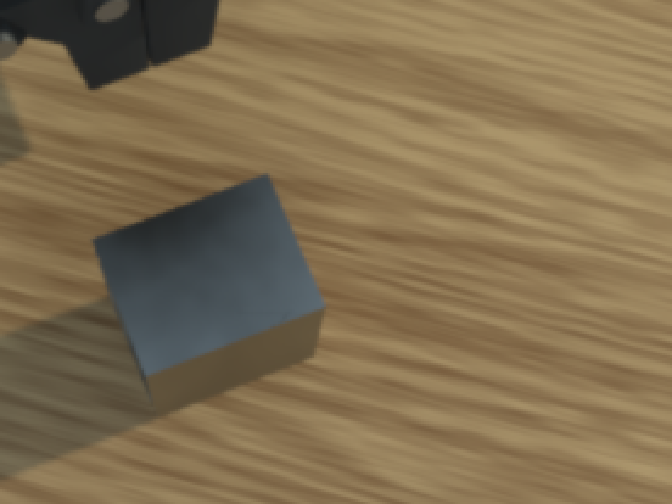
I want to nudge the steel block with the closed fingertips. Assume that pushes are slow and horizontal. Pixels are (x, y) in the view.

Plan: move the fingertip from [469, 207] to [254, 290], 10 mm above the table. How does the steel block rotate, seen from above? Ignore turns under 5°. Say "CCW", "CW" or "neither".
neither
